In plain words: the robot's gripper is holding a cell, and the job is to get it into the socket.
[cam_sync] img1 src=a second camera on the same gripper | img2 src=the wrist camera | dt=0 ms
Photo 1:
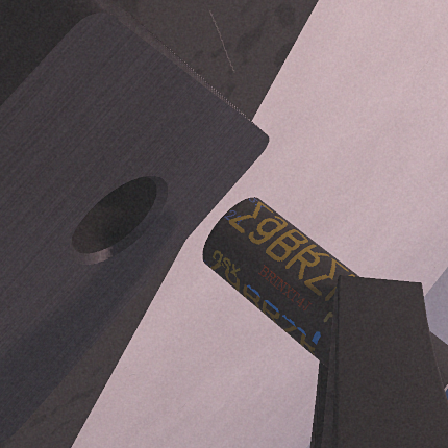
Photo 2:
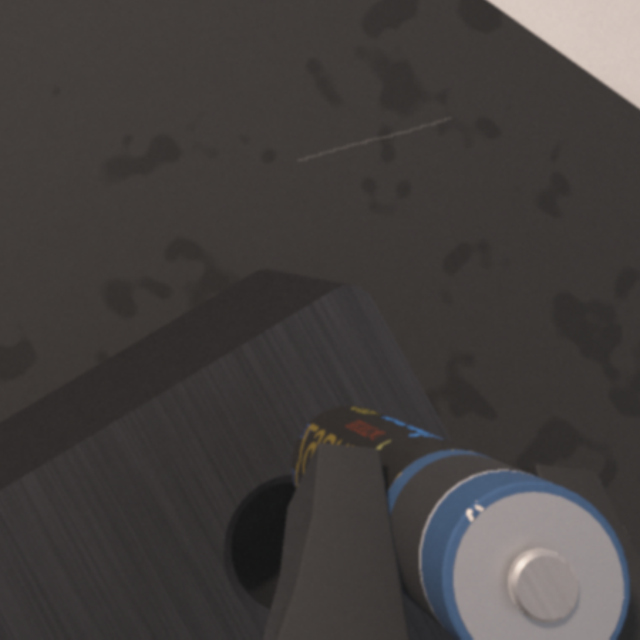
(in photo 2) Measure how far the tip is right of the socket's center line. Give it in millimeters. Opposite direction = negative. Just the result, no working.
3.0
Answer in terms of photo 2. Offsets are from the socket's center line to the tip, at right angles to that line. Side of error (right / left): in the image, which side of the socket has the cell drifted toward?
Right
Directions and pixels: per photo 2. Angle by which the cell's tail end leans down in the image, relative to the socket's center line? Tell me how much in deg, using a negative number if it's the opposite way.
-3.3
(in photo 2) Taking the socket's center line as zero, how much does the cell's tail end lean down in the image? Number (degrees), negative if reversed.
-3.3
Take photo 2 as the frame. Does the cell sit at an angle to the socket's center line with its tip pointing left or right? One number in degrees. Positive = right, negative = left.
4.2
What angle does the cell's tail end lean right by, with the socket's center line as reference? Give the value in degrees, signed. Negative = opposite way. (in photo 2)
-4.2
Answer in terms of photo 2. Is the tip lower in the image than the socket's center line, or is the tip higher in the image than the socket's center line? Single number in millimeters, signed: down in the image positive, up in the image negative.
-13.1
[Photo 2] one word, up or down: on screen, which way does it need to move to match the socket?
down
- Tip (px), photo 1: [231, 230]
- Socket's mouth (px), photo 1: [121, 220]
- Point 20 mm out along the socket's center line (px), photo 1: [200, 302]
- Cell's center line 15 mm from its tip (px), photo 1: [295, 282]
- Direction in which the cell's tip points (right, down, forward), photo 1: [-0.78, -0.53, 0.34]
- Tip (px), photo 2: [350, 467]
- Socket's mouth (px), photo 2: [296, 550]
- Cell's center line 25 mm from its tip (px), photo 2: [422, 511]
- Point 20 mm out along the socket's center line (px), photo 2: [351, 605]
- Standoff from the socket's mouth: 12.4 mm
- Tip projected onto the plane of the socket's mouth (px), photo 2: [316, 445]
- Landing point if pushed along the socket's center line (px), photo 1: [185, 185]
